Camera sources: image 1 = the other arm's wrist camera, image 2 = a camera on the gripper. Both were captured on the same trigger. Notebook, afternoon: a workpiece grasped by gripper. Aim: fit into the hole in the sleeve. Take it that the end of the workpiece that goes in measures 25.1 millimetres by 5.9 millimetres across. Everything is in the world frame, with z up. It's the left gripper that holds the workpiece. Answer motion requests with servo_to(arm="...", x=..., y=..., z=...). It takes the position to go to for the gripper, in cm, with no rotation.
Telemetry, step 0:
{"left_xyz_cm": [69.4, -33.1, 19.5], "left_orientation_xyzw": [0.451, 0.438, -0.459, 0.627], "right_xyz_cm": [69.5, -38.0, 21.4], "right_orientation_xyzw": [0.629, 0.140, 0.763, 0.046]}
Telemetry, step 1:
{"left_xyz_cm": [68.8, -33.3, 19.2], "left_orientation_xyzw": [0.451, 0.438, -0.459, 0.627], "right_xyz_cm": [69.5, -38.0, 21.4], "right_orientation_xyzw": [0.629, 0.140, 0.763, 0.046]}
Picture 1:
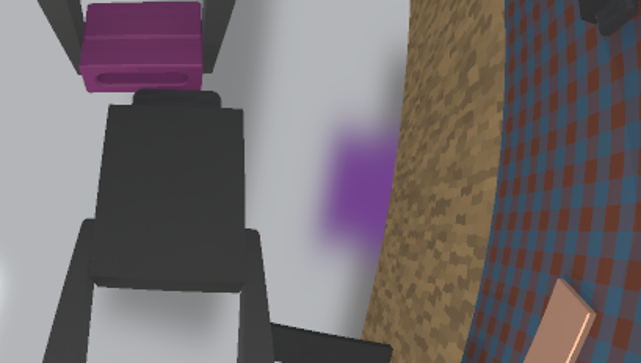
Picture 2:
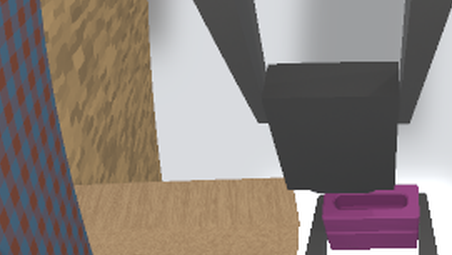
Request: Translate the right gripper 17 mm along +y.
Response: servo_to(arm="right", x=69.5, y=-36.3, z=21.4)
